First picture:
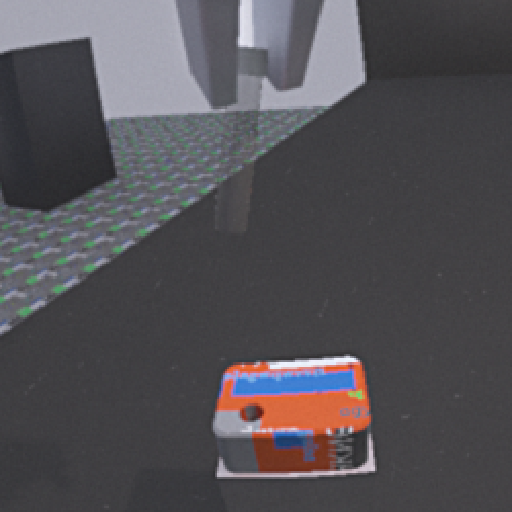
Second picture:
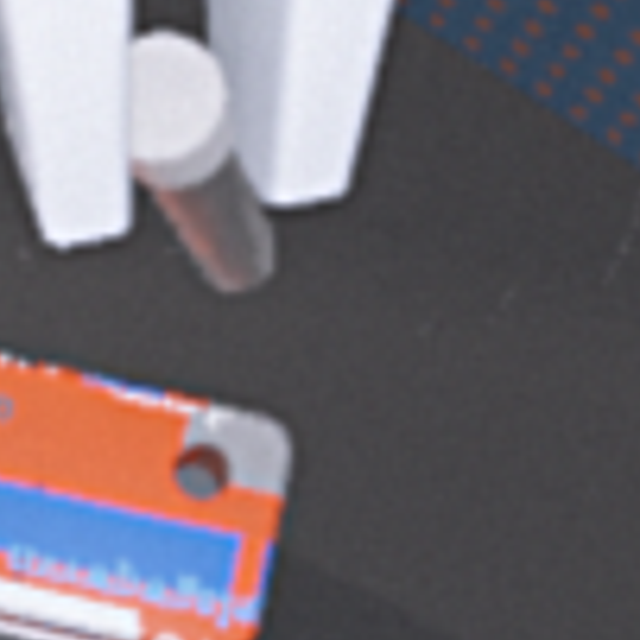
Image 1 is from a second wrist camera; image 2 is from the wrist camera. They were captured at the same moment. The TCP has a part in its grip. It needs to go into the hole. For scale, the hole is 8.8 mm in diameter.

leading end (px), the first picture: [229, 229]
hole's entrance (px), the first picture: [251, 412]
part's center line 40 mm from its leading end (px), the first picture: [246, 68]
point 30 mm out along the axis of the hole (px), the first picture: [238, 348]
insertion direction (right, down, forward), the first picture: [0.14, 0.96, 0.24]
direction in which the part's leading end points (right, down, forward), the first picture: [-0.10, 0.98, 0.16]
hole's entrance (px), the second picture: [203, 471]
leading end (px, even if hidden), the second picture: [237, 255]
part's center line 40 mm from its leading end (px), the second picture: [169, 120]
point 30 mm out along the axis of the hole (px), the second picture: [225, 431]
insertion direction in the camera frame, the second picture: [-0.07, 0.25, 0.96]
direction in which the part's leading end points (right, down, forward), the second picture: [0.17, 0.19, 0.97]
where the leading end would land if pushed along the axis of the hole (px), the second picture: [179, 412]
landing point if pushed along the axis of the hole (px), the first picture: [265, 428]
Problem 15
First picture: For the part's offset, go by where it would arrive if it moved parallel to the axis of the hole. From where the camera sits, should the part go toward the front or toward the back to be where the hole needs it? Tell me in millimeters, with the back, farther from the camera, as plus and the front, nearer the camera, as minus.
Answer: +9.2 mm
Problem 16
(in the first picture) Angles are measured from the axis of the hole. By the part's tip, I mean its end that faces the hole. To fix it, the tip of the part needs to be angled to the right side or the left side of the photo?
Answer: It needs to be angled to the right side.
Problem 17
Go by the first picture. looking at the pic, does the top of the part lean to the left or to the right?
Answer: right
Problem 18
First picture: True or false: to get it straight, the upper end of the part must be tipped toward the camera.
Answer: True
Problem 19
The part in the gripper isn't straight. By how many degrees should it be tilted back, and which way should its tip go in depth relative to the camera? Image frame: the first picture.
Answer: 3°, tip away from the camera
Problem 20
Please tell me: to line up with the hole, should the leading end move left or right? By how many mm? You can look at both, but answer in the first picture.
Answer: left, 3.6 mm
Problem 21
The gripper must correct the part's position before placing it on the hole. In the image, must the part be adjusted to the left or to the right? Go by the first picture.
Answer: To the left
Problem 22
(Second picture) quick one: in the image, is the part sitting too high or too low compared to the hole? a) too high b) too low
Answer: a
